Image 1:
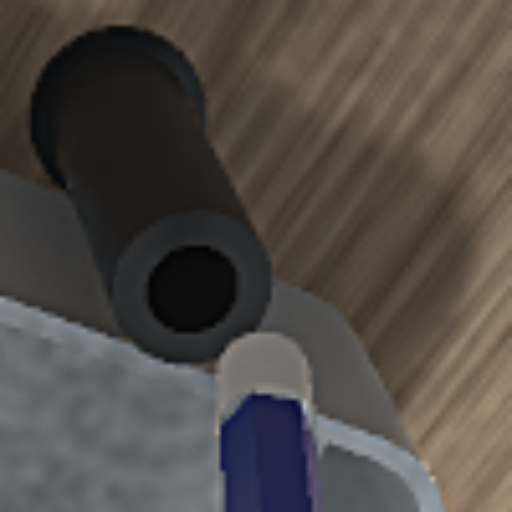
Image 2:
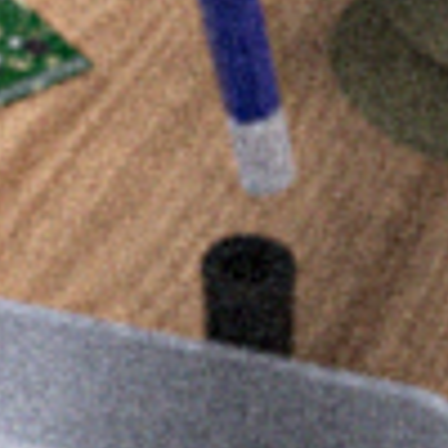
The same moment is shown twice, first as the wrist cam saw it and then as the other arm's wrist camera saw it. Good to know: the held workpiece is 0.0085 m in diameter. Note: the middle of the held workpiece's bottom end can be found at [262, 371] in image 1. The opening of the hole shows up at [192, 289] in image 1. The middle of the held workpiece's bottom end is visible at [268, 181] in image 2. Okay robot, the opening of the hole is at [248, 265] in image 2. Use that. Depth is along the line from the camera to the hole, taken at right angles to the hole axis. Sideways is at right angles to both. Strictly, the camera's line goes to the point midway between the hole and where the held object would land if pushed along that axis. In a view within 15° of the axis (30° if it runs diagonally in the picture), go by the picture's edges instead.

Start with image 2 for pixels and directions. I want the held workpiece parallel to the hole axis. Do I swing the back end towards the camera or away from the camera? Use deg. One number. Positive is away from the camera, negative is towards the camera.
-1
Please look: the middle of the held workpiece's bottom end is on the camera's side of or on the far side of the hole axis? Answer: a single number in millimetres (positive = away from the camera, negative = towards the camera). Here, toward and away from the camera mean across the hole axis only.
0.2
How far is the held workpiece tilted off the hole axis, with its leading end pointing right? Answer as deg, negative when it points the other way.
10
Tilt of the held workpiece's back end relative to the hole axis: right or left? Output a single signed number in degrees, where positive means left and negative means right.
10
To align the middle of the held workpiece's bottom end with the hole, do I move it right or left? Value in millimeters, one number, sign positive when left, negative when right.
3.3
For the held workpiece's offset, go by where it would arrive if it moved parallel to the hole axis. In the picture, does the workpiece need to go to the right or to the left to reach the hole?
It needs to go to the left.
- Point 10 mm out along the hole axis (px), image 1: [212, 335]
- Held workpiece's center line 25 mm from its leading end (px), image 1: [272, 493]
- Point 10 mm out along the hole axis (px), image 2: [247, 219]
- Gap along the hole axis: 17.5 mm
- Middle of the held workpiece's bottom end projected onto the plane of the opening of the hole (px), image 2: [268, 265]
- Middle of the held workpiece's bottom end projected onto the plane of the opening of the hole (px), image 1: [225, 290]
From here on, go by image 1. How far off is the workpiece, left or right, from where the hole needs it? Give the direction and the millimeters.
2.9 mm right
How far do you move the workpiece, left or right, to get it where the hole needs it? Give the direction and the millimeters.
2.9 mm left
